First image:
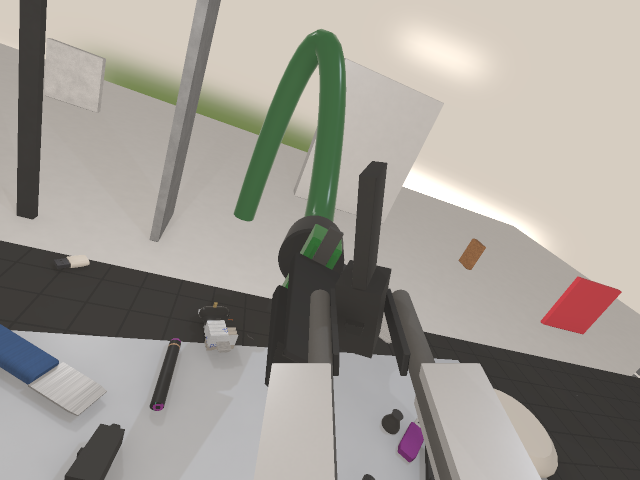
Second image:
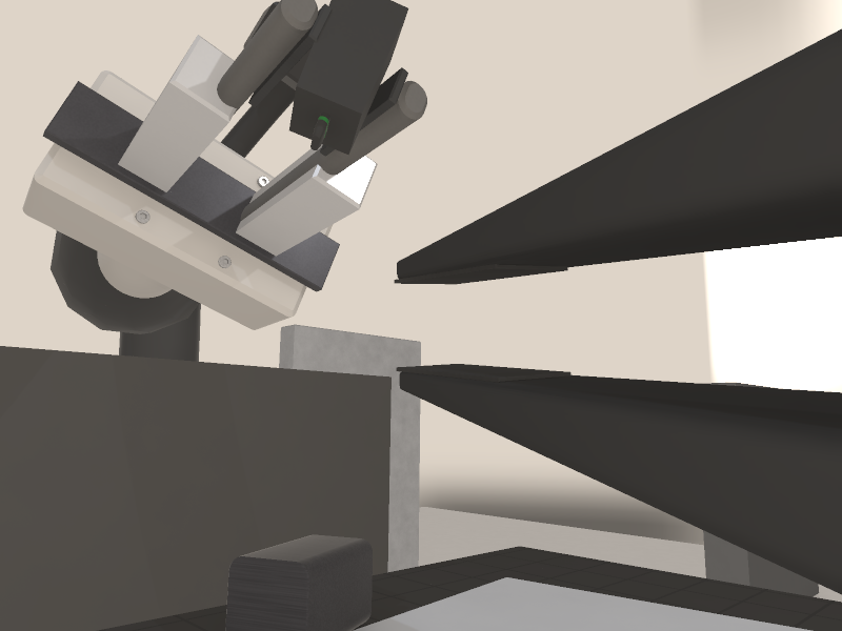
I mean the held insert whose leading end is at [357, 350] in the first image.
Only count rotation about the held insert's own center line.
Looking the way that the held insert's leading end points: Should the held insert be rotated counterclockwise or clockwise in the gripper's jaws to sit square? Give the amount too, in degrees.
counterclockwise, 22°

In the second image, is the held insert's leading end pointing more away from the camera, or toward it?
toward

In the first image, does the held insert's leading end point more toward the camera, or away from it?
away
